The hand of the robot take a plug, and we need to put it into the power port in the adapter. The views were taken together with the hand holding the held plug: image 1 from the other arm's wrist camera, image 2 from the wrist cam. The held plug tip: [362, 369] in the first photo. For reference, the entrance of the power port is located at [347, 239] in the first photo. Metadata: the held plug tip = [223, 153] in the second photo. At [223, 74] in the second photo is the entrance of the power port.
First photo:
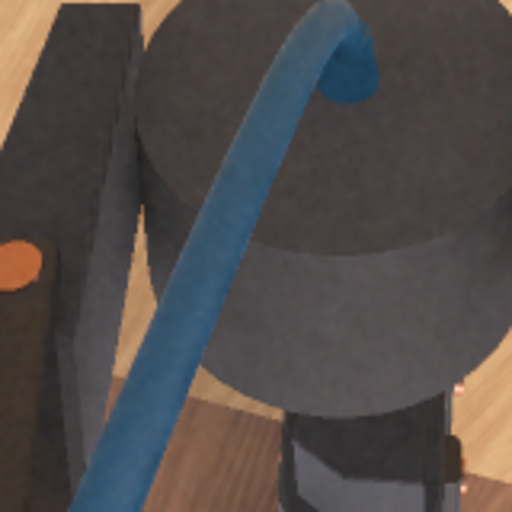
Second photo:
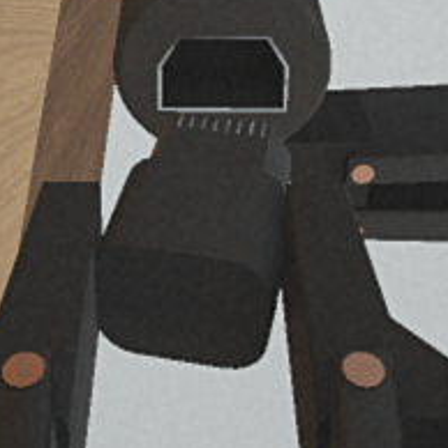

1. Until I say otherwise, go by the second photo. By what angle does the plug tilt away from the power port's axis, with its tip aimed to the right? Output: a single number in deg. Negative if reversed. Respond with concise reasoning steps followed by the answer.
Tip at [223, 153]
30 mm back along its center line: [186, 285]
If it were straight, that would be at [229, 288]
The difference has a component of 43.3 px to the left
At about 7.26 px/mm, that's 43.3 / 7.26 = 6.0 mm
Its tail end leans asin(6.0 / 30) = 12° that way, so its tip points to the right
So: 12

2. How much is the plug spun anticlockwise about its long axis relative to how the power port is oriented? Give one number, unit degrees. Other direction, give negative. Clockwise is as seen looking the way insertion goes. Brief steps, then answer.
Across its tip, its midline runs from [157, 144] to [291, 162]
Matched to the power port, that would run from [157, 144] to [291, 162]
So it's rolled about 0°
So: 0

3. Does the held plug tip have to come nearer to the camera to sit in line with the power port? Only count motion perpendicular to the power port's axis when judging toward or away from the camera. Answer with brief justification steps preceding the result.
The second photo: tip at [223, 153], power port at [223, 74]
The first photo: tip at [362, 369], power port at [347, 239]
Let g be the gap along the axis, d the offset away from the second photo's camera, and s the offset to the right in the second photo
s ≈ -0.6 mm
In the second photo it looks 13.0 mm out along the axis: 0.54 g + 0.84 d = 13.0
In the first photo it looks 1.8 mm across the axis (right is positive): 0.99 d - 0.12 s = 1.8
Solving: g = 21.4 mm, d = 1.7 mm
So: yes
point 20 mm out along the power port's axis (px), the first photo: [347, 363]
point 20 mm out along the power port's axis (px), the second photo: [226, 139]
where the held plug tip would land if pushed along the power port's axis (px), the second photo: [220, 82]
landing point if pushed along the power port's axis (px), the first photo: [363, 236]
